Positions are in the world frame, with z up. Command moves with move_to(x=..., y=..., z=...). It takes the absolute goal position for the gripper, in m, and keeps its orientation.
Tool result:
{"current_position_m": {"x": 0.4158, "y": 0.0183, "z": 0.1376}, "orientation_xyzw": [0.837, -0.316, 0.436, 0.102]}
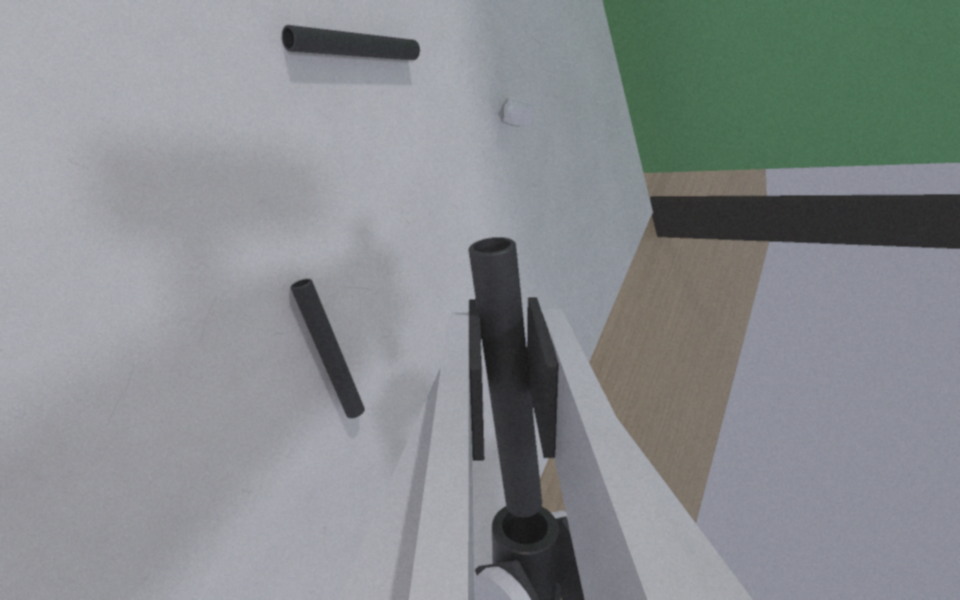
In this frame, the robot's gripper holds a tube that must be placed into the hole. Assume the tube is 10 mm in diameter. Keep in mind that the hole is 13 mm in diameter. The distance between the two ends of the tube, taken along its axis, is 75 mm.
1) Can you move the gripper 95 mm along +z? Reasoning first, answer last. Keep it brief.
Now at {"x": 0.4158, "y": 0.0183, "z": 0.1376}
Move by {"x": 0.0000, "y": 0.0000, "z": 0.0950}
x: 0.4158 + 0.0000 = 0.4158
y: 0.0183 + 0.0000 = 0.0183
z: 0.1376 + 0.0950 = 0.2326
=> move_to(x=0.4158, y=0.0183, z=0.2326)
